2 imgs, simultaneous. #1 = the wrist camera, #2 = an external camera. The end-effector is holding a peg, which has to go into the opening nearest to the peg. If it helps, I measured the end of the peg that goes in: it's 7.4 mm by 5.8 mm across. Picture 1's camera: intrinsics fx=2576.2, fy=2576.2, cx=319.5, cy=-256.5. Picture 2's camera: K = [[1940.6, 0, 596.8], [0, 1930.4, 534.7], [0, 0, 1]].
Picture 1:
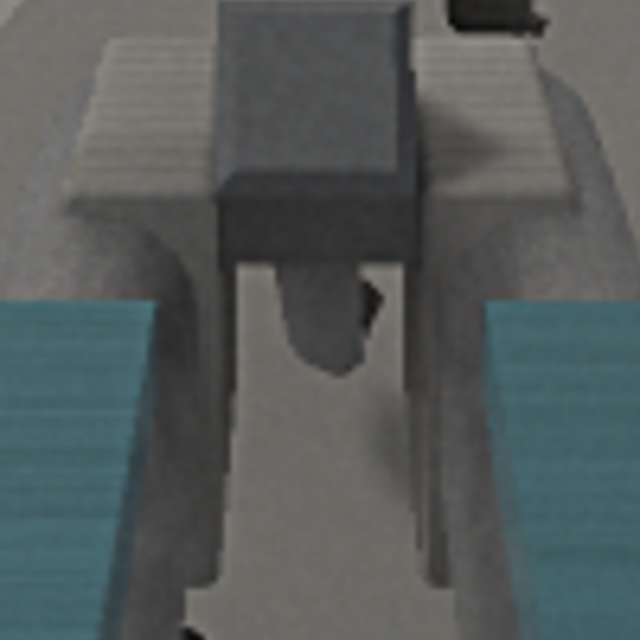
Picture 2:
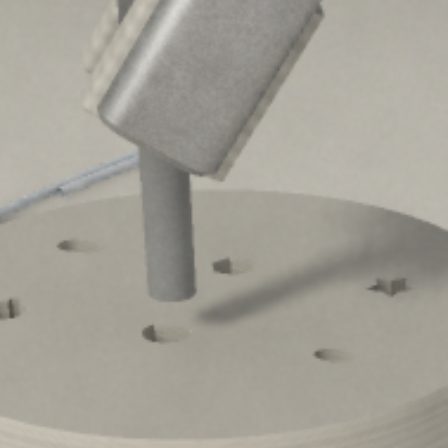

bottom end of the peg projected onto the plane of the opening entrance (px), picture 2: [175, 333]
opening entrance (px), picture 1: [340, 322]
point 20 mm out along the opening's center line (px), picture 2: [157, 213]
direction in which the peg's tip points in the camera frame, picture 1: [0.02, 0.40, 0.92]
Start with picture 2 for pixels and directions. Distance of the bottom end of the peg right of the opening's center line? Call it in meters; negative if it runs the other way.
0.0013
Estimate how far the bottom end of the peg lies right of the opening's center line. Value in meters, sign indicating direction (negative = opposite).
0.0013
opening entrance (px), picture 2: [166, 332]
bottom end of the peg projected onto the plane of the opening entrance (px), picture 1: [333, 339]
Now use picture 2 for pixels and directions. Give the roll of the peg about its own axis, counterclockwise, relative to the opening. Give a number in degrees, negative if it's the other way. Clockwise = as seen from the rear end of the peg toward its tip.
25
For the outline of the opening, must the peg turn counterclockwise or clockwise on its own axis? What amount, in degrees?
25 degrees clockwise
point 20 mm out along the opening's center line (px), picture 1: [342, 264]
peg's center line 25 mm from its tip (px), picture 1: [327, 246]
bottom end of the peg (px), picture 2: [172, 292]
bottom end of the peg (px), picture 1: [334, 321]
